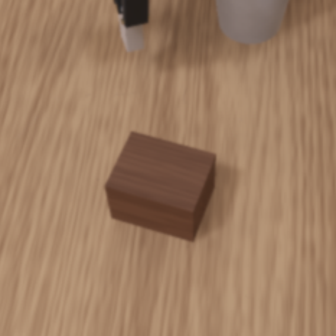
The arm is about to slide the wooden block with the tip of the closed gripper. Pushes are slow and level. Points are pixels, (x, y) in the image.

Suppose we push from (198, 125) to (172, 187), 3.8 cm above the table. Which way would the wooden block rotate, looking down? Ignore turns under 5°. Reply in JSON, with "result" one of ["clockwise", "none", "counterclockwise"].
{"result": "clockwise"}
